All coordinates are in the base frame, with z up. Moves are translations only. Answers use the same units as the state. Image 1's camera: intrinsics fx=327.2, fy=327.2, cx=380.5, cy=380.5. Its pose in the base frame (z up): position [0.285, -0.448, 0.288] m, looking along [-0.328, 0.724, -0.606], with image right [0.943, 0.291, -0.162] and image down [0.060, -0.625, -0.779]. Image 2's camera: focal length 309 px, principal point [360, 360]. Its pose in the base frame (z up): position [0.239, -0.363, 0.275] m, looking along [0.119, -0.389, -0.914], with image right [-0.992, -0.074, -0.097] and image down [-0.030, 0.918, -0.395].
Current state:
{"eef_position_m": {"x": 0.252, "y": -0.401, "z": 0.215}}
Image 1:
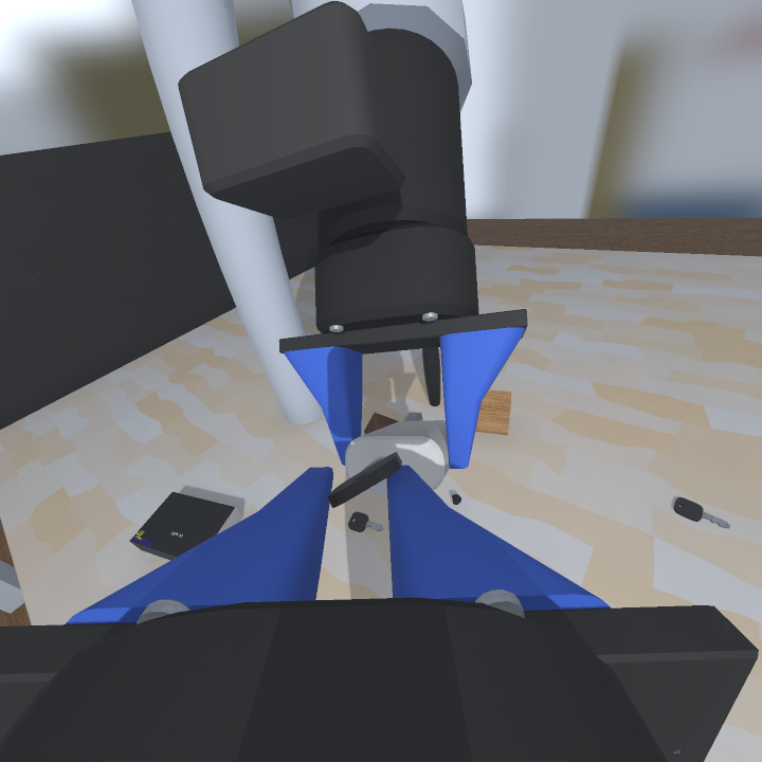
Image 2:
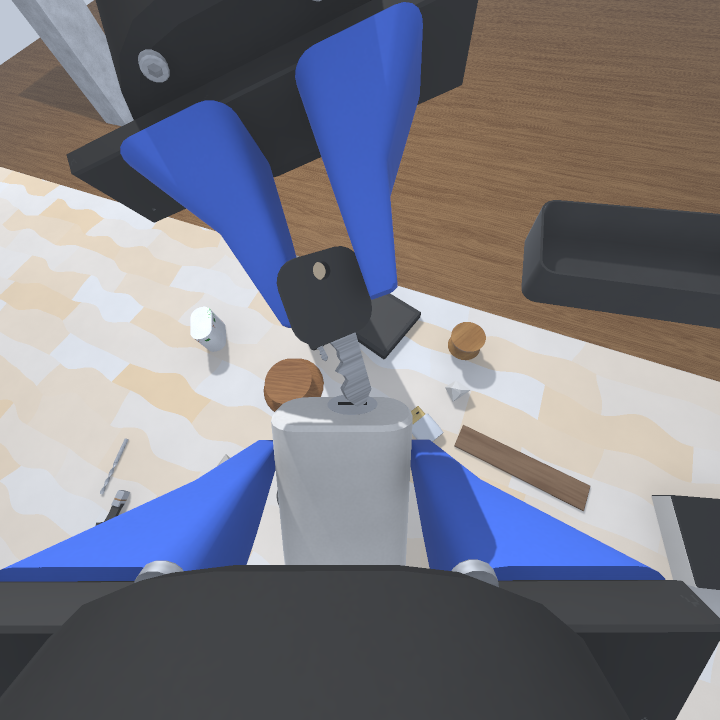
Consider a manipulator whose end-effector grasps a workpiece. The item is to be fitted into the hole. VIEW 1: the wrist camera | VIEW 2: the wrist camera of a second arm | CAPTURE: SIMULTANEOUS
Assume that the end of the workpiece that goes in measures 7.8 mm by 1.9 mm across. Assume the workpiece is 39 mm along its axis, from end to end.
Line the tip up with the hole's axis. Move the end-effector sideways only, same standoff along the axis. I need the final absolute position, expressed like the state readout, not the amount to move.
{"x": 0.255, "y": -0.404, "z": 0.212}
